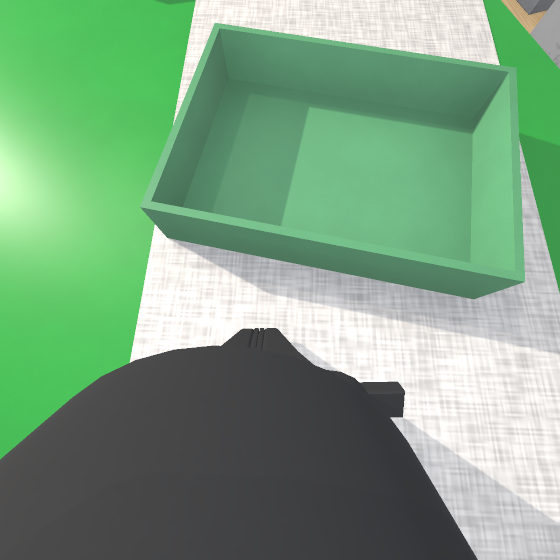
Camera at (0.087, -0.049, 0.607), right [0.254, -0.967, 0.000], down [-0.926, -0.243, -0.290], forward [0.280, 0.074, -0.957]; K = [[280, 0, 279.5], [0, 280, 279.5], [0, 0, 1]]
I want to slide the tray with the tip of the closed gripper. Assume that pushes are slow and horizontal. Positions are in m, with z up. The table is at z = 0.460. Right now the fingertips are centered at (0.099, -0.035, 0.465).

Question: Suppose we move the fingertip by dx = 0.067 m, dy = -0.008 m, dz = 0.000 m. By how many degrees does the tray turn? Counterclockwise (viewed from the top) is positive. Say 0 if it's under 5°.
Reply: 0

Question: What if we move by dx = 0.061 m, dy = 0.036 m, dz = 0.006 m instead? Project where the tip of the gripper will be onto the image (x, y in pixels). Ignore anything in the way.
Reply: (225, 206)

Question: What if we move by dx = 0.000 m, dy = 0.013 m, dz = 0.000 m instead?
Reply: (235, 325)

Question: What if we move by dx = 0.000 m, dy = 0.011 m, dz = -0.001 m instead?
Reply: (238, 326)

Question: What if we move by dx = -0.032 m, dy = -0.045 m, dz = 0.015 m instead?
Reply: (342, 433)
